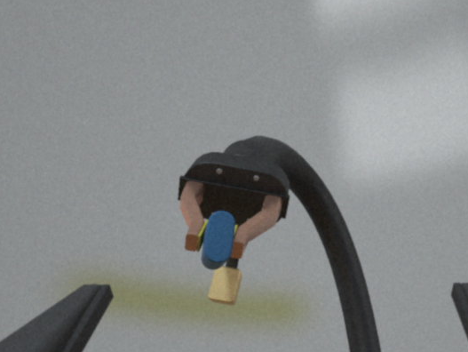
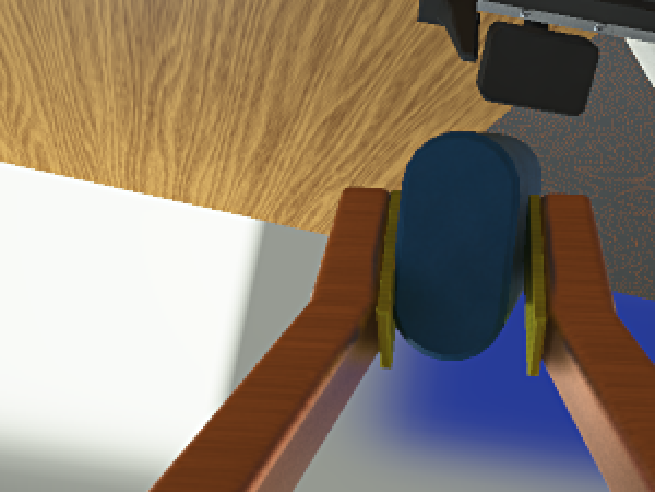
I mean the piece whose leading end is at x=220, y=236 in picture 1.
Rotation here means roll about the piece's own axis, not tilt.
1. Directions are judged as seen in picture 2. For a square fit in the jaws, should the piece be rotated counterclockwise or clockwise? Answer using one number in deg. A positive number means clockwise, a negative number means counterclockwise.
-4
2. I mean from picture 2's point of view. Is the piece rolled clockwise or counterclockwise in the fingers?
Clockwise
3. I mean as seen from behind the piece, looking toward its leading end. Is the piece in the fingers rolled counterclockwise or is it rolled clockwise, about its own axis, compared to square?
Clockwise
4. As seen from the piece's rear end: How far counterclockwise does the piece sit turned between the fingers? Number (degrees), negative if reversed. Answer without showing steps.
-4
